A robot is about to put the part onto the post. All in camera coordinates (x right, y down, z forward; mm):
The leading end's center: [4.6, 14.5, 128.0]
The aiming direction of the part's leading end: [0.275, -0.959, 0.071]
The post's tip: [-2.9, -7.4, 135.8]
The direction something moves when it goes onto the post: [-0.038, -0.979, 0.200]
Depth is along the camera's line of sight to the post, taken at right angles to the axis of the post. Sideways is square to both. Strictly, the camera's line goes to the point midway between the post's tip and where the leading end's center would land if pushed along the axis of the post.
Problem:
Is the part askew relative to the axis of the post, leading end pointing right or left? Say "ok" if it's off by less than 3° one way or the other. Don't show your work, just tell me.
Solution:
right

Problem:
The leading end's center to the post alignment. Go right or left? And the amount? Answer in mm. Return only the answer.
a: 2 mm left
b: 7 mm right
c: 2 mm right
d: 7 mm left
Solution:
d

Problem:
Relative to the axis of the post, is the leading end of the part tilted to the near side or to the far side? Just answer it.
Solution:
near side

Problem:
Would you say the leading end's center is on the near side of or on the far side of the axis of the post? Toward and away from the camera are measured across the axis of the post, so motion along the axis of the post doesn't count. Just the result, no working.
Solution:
near side
